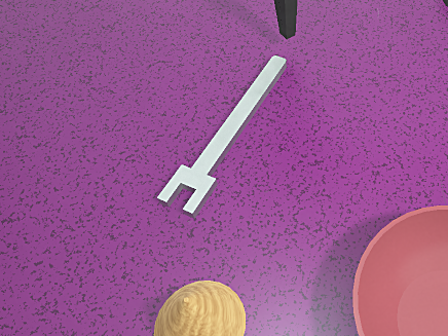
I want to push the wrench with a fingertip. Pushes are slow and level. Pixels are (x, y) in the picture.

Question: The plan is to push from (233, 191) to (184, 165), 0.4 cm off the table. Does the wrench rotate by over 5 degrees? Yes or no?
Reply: Yes
